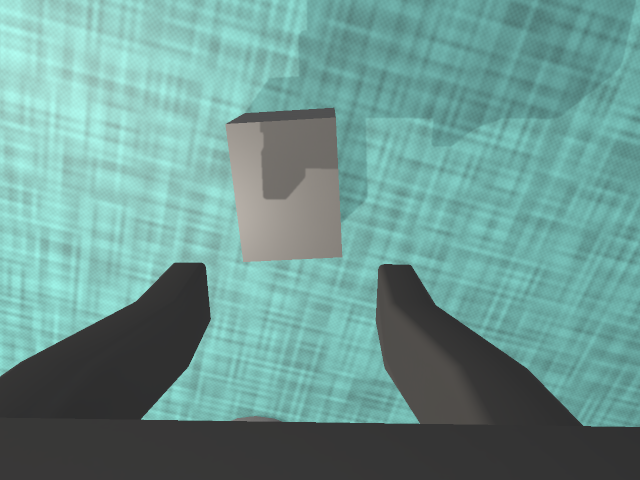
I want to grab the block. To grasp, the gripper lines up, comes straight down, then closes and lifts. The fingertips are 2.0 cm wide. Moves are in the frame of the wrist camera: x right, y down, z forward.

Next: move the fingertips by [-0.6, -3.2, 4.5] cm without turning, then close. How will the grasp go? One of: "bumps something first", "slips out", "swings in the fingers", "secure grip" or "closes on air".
closes on air

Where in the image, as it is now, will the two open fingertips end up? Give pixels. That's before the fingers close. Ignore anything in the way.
[221, 197] and [347, 198]

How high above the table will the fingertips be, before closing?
5.2 cm
